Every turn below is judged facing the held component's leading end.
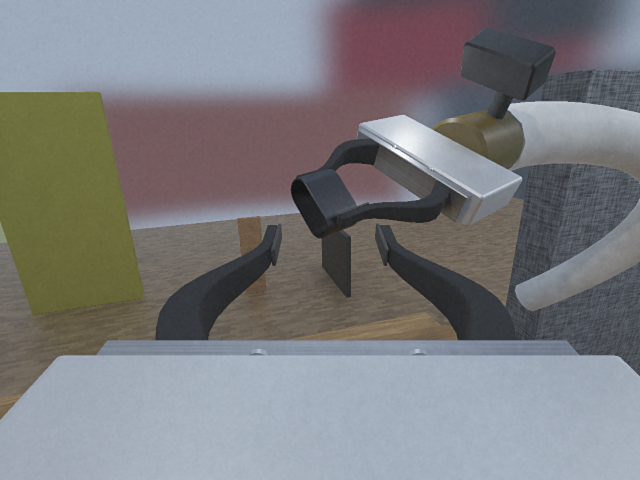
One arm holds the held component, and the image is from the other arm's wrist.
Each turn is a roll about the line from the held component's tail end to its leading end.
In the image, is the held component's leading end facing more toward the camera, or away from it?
toward
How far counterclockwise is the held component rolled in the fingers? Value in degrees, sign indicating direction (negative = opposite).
-26
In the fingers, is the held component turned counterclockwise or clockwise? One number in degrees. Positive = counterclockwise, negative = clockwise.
-26
